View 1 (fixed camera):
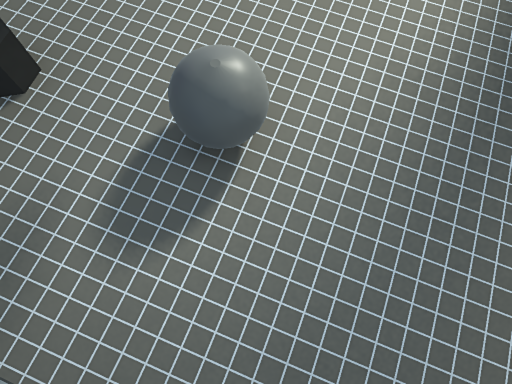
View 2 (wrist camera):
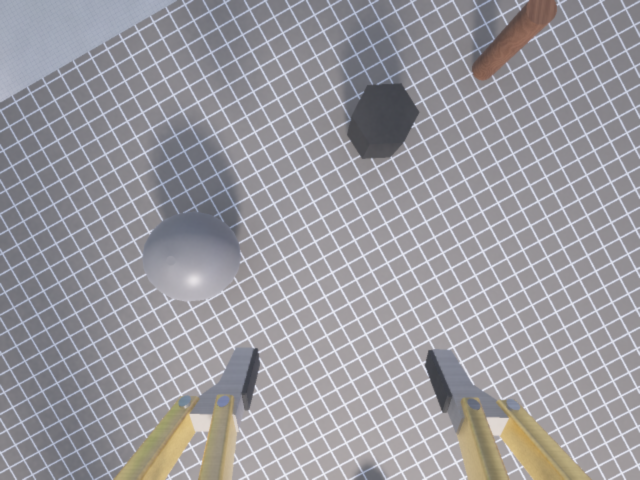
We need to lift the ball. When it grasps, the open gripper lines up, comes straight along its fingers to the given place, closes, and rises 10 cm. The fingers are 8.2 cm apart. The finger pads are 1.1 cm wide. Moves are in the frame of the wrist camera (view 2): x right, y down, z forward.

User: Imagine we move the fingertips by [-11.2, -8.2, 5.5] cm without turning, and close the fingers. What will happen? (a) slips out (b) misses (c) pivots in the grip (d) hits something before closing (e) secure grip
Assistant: b
